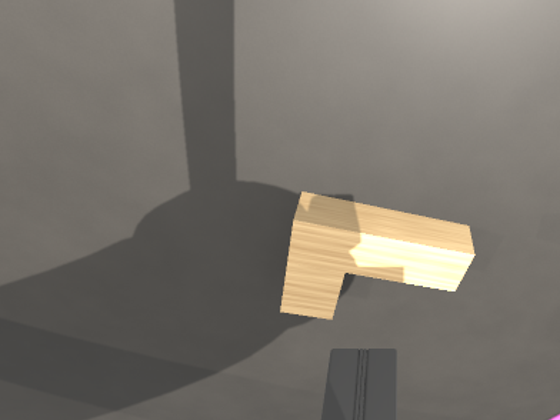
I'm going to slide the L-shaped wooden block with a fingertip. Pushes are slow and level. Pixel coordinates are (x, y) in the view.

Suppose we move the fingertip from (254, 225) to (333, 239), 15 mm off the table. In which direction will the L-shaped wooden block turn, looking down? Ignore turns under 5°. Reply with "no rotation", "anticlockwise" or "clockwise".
clockwise
